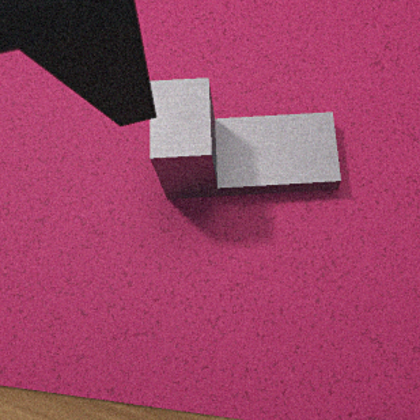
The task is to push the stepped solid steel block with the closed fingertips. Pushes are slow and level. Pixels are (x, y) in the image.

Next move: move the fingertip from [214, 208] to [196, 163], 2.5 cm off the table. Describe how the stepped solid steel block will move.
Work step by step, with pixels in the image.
In the image, it goes mostly up.
The center of mass is at [218, 146]. Projected to the push's height, it's at [217, 140].
The push's line passes left of the center of mass.
Pushing up, left of the center of mass, turns it clockwise.
Answer: It slides, and turns clockwise by about 20° (seen from above).
